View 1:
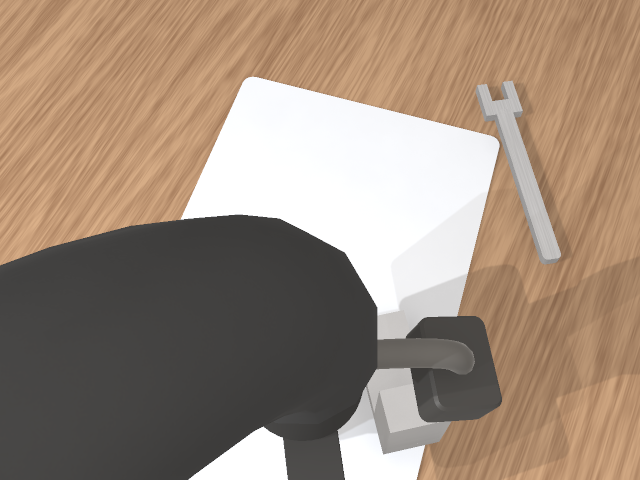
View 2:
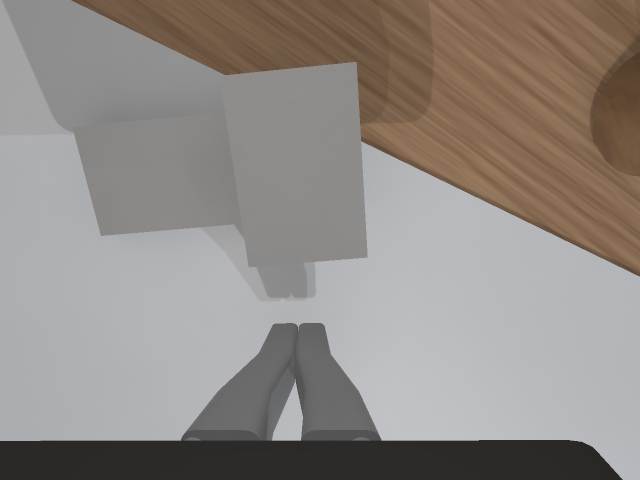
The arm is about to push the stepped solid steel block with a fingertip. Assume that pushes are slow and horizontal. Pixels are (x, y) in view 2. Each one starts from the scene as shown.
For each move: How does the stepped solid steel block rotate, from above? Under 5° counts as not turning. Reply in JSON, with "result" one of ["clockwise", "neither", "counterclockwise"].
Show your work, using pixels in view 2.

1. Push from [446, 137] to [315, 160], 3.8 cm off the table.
Center of mass: [263, 168]
The line of the push goes through the center of mass.
That leaves almost no lever to turn it.
Answer: {"result": "neither"}

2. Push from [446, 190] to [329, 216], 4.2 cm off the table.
Center of mass: [263, 168]
Looking along the push, its line passes 1.5 cm left of the center of mass.
Pushing on the left turns it clockwise.
Answer: {"result": "clockwise"}

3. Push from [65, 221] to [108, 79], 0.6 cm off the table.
Center of mass: [263, 168]
Looking along the push, its line passes 6.0 cm left of the center of mass.
Pushing on the left turns it clockwise.
Answer: {"result": "clockwise"}
